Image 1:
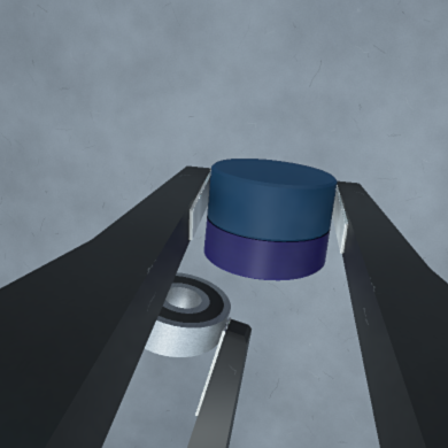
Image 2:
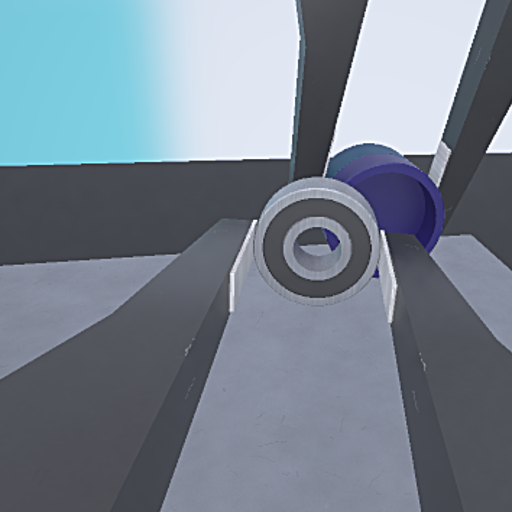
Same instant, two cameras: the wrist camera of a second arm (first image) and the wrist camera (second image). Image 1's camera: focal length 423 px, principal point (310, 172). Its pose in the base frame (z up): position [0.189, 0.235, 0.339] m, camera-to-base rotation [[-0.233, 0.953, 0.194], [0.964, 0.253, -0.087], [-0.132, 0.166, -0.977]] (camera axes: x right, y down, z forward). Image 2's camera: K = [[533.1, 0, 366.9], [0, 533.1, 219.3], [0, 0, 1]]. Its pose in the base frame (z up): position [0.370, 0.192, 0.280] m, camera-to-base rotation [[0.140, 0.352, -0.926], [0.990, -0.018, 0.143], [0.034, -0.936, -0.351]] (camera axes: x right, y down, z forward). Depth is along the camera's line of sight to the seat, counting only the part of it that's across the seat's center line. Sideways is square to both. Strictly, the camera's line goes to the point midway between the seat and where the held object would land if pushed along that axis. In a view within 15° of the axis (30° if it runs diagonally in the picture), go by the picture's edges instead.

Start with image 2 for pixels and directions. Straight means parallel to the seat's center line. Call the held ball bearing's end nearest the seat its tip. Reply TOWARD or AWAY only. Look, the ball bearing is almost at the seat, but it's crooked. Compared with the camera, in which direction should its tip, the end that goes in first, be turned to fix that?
TOWARD

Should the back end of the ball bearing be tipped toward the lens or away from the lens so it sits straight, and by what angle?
Away from the lens, 7°

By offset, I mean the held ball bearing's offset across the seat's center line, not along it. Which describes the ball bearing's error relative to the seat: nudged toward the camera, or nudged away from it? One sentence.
It's nudged toward the camera.

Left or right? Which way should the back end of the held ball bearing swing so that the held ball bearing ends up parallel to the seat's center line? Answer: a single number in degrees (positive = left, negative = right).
-9

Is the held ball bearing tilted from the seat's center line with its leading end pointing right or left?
right
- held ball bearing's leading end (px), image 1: (182, 297)
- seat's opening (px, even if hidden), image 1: (265, 253)
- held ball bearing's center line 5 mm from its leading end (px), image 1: (178, 312)
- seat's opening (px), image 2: (386, 223)
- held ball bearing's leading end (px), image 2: (318, 234)
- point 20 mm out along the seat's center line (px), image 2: (410, 252)
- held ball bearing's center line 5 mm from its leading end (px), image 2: (318, 242)
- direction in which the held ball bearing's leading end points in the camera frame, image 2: [-0.05, -0.33, 0.94]
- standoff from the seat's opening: 15.5 mm
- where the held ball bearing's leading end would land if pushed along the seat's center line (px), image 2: (309, 212)
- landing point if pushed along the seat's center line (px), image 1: (187, 245)

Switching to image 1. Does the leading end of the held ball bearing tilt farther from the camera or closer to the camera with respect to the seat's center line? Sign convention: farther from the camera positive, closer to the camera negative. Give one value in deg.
-2

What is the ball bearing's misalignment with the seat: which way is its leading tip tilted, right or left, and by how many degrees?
Right, 11 degrees

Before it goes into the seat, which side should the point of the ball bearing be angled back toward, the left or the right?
It should be angled back toward the left.
